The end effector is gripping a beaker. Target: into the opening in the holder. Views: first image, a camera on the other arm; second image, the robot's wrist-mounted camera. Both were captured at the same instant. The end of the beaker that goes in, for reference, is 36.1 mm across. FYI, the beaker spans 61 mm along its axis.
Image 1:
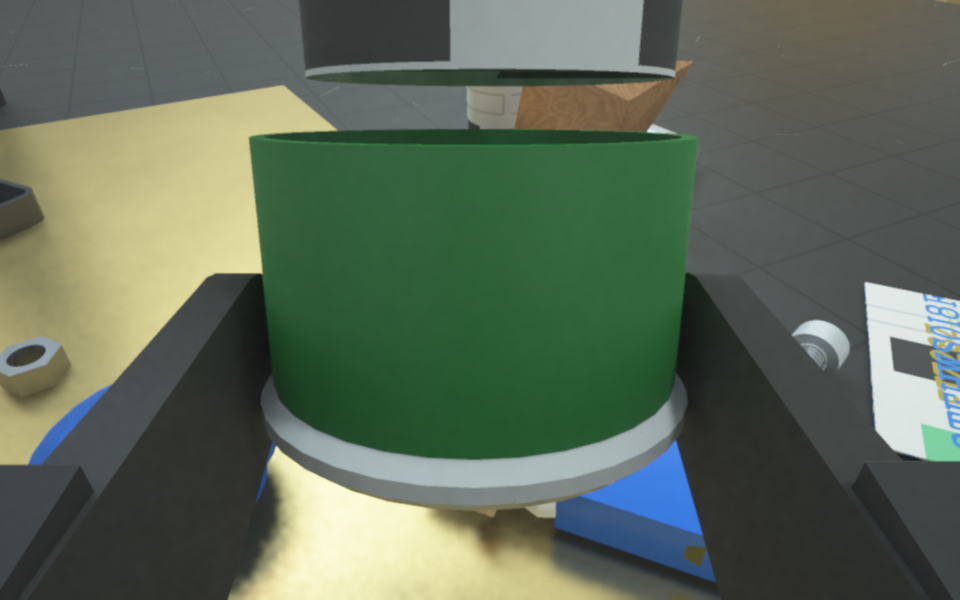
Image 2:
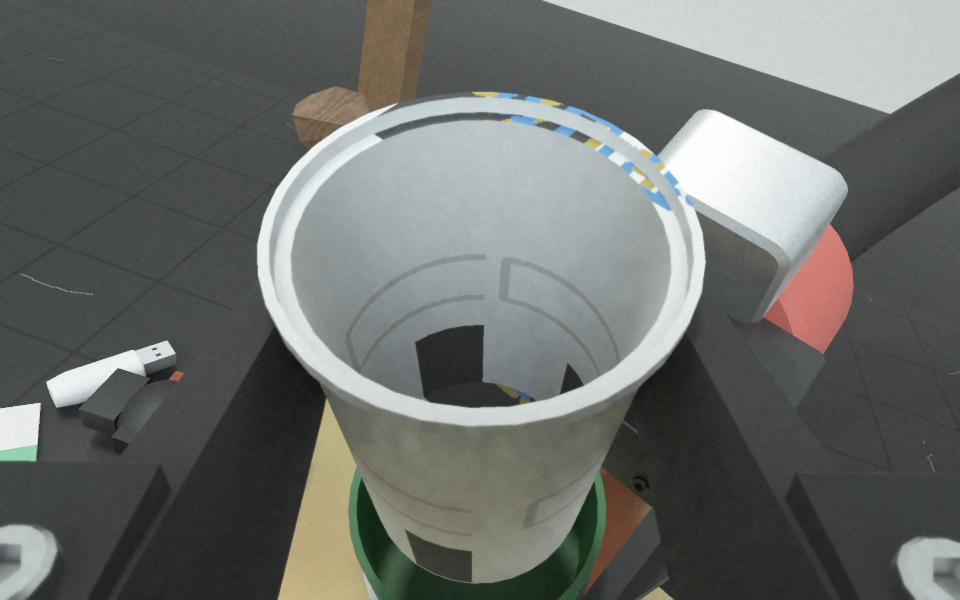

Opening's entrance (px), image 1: (474, 134)
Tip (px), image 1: (489, 79)
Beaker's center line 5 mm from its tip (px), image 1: (489, 26)
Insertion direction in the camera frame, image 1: [0.00, 0.96, 0.29]
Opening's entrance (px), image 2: (477, 496)
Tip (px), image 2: (478, 471)
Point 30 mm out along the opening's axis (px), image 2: (478, 421)
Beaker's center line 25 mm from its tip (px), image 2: (479, 404)
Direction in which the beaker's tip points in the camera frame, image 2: [-0.01, 0.60, 0.80]
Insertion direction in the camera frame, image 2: [-0.01, 0.60, 0.80]
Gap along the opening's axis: 0.0054 m
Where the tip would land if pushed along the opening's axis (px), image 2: (477, 483)
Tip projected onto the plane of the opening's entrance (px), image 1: (489, 135)
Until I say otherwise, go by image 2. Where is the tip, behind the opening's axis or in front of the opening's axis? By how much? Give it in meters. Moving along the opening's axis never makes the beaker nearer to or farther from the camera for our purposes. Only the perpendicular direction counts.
0.0024 m behind
